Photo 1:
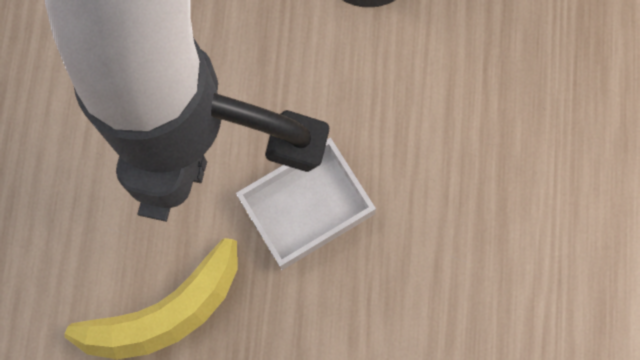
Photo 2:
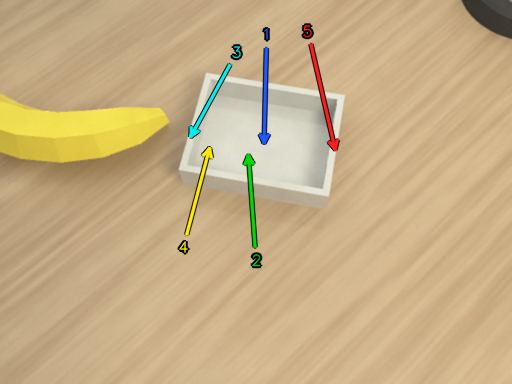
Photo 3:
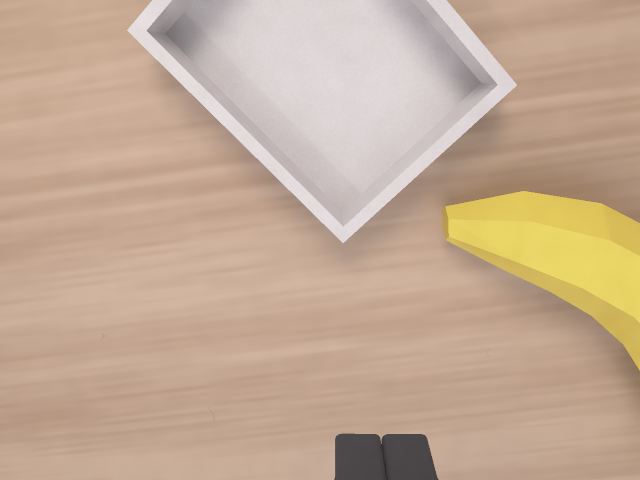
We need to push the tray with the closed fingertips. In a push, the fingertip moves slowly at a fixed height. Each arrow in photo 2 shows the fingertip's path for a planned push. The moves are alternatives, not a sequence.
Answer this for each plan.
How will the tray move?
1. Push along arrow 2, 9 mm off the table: It slides, and turns clockwise by about 10° (seen from above).
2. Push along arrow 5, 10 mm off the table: It slides, and turns clockwise by about 35° (seen from above).
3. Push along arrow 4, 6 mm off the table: It slides, and turns clockwise by about 25° (seen from above).
